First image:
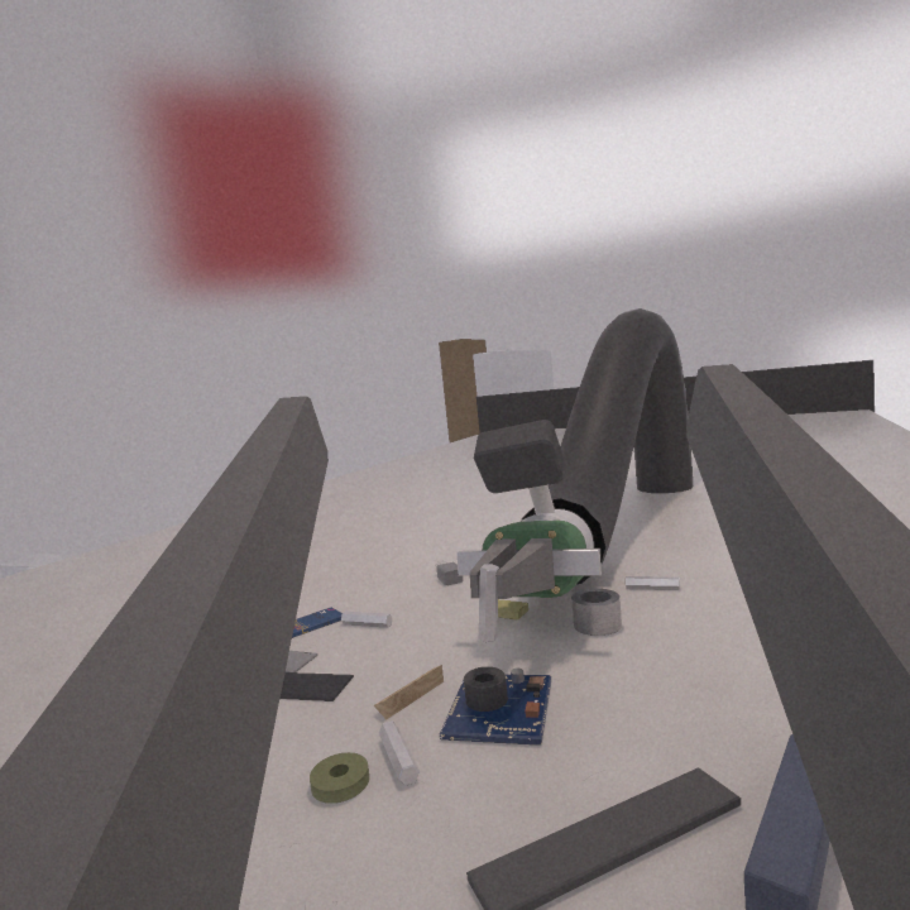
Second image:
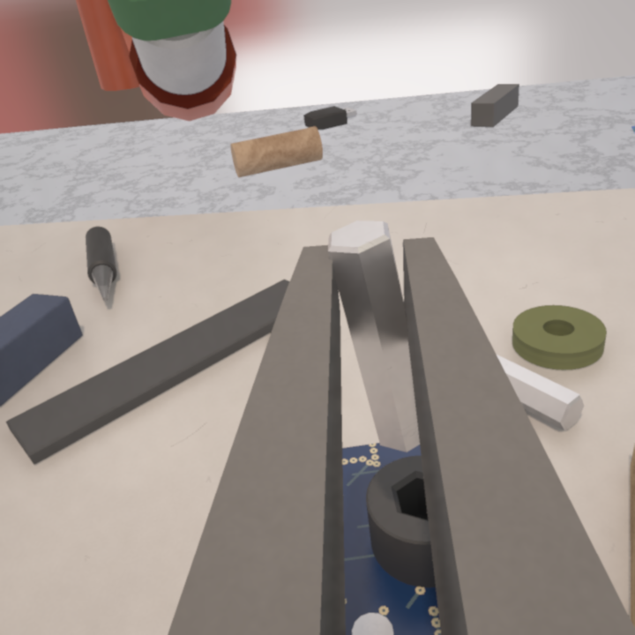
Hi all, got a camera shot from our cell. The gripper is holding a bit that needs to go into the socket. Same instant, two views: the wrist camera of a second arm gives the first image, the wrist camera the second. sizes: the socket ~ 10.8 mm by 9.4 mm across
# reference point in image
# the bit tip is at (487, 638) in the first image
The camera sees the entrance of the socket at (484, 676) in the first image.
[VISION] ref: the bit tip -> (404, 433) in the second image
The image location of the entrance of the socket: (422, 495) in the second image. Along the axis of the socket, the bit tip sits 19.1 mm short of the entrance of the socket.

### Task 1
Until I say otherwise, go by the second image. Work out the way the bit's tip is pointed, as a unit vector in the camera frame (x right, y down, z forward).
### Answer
[0.24, 0.82, 0.52]
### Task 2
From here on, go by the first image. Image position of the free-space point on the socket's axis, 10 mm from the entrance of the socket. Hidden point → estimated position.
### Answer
(482, 658)
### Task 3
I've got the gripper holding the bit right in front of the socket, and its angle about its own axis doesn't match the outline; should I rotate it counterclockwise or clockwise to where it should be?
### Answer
Rotate it 7° counterclockwise.
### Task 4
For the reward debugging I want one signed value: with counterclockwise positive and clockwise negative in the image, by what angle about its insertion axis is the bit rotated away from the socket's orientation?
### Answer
-7°
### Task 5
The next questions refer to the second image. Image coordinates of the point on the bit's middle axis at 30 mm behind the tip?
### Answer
(369, 286)
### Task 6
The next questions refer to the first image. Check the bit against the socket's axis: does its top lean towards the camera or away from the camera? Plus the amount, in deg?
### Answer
towards, 1°
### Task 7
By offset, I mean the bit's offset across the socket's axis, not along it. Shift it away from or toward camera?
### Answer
Toward
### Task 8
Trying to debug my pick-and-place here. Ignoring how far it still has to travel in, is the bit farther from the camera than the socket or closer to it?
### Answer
Farther
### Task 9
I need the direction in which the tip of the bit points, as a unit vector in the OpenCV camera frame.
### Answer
[-0.02, 0.99, 0.15]
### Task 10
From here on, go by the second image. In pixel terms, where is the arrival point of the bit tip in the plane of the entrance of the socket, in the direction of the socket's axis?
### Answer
(409, 509)
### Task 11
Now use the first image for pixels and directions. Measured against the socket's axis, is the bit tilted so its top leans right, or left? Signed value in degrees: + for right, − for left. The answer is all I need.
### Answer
7
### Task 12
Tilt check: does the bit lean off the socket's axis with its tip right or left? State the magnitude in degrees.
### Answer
left, 7°
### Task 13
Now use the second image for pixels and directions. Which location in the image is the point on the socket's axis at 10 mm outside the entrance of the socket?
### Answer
(420, 457)
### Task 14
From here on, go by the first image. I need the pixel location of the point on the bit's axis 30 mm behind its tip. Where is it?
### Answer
(489, 583)
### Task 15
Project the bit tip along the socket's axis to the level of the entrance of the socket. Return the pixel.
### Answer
(491, 673)
